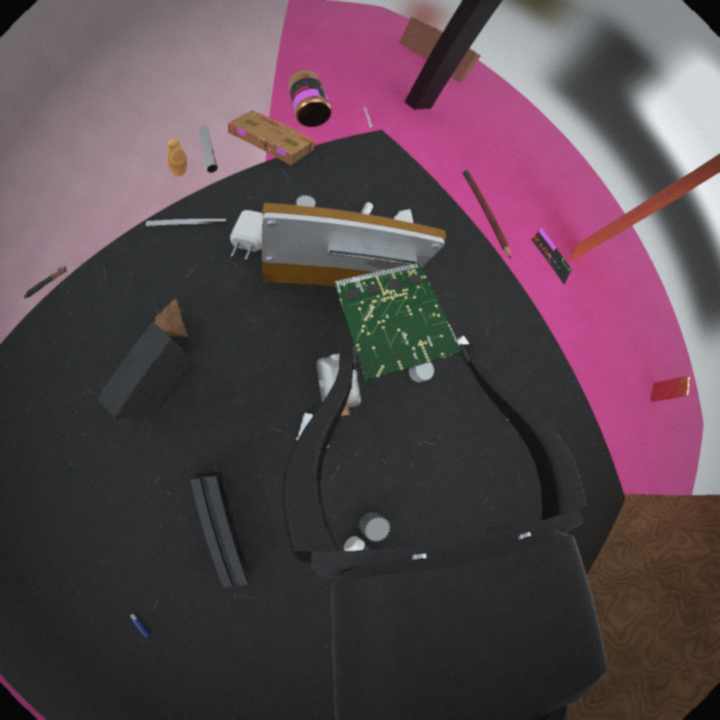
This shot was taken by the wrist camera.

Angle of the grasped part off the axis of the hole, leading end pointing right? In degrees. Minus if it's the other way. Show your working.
Leading end at (377, 272)
50 mm back along its center line: (404, 337)
If it were straight, that would be at (382, 345)
The difference has a component of 22.6 px right
At about 1.69 px/mm, that's 22.6 / 1.69 = 13.4 mm
Its tail end leans asin(13.4 / 50) = 16° that way, so its leading end points left
So: -16
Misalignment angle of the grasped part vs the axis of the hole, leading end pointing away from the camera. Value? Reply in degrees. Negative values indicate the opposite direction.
9
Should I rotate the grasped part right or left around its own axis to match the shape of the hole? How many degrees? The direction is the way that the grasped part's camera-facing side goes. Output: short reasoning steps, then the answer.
Across its leading end, its midline runs from (335, 282) to (417, 263)
Matched to the hole, that would run from (336, 274) to (414, 270)
So it's rolled about 15° left
So: right, 15°
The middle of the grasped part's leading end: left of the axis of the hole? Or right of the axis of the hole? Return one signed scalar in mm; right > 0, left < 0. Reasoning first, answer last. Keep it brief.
Leading end at (377, 272), hole at (374, 257)
Gap along the axis ≈ 13.9 mm
Pushed straight in, it lands at (376, 254)
Its miss has a component of 2.3 px right
Scale that way ≈ 1.47 px/mm
Offset = 2.3 / 1.47 = 1.6 mm
So: 1.6
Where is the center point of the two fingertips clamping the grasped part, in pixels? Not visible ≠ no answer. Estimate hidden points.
(409, 347)
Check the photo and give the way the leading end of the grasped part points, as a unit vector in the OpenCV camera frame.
[-0.29, -0.88, 0.37]
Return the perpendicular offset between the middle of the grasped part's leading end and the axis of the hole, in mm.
4.5 mm
